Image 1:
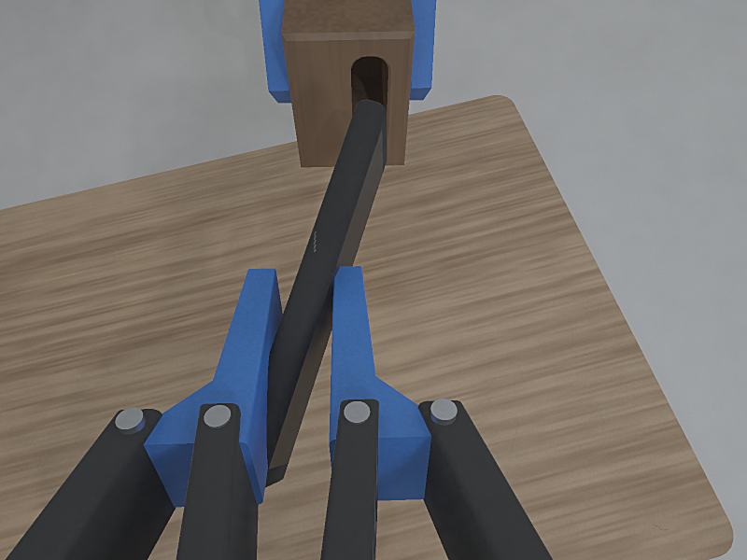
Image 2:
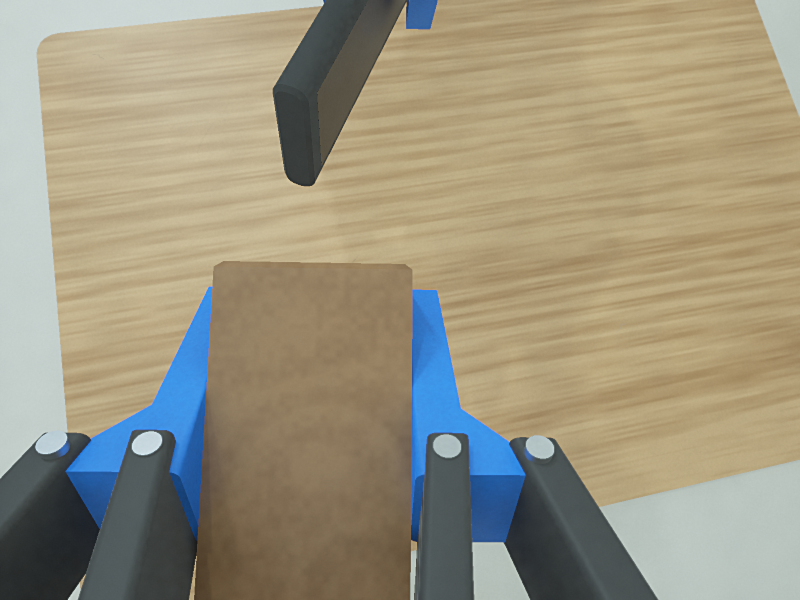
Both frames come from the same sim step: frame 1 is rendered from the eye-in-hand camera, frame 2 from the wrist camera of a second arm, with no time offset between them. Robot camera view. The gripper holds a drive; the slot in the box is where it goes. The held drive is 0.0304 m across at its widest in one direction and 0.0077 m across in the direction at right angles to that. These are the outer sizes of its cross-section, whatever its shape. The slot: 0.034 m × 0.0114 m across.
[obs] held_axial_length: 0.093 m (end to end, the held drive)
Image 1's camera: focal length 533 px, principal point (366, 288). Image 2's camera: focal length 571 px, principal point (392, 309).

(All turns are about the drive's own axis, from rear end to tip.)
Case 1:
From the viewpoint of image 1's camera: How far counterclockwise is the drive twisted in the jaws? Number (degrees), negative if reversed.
+3
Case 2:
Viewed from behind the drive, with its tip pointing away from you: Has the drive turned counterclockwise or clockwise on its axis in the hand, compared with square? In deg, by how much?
Counterclockwise, 3°
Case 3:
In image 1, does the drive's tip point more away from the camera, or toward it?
Away
